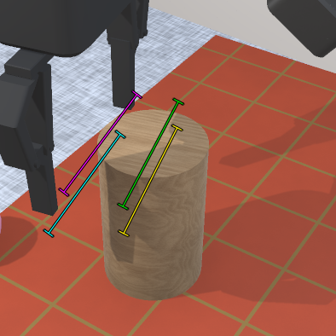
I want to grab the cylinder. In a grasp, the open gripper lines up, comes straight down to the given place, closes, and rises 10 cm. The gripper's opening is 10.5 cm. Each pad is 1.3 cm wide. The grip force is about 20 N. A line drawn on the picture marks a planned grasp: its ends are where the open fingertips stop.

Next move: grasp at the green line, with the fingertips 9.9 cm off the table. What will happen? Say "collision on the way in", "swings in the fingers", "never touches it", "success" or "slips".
success
